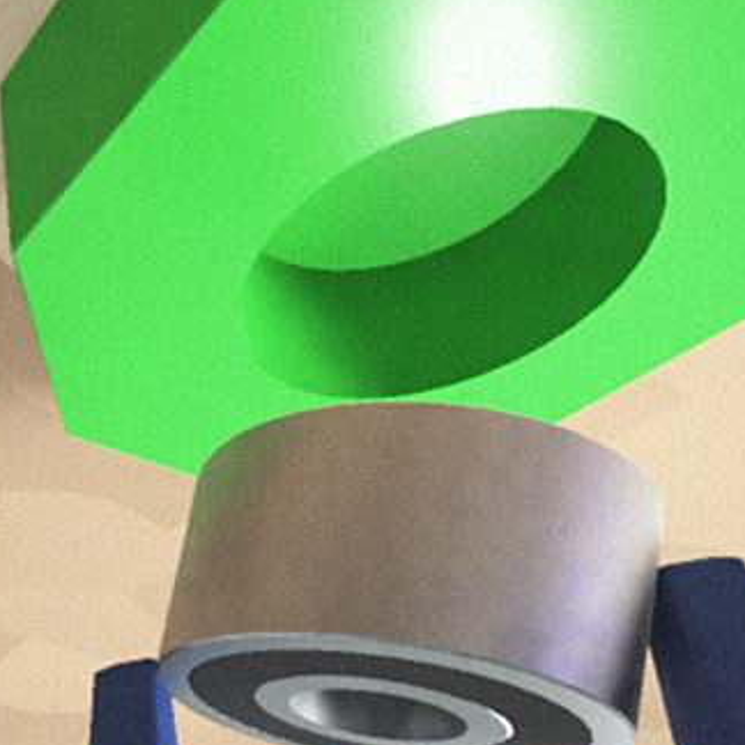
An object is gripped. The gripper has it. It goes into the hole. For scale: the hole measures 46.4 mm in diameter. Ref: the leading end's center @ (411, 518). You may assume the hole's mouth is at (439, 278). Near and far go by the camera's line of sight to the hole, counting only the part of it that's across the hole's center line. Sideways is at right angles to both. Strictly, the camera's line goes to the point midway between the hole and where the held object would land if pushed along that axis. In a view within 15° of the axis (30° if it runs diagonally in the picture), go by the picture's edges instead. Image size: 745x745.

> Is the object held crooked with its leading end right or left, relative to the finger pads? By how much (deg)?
Right, 18°
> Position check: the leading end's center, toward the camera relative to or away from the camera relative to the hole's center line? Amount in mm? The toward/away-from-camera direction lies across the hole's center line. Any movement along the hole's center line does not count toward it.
Toward, 6.2 mm
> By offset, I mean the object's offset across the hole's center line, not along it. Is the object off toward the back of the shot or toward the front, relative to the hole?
Toward the front
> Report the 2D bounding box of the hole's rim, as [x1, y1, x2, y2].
[238, 106, 666, 399]
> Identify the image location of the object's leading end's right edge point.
(663, 522)
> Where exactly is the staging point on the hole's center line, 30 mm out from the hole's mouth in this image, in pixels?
(490, 505)
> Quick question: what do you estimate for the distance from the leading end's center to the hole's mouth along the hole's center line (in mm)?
32.2 mm
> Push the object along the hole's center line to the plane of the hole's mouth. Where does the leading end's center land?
(362, 270)
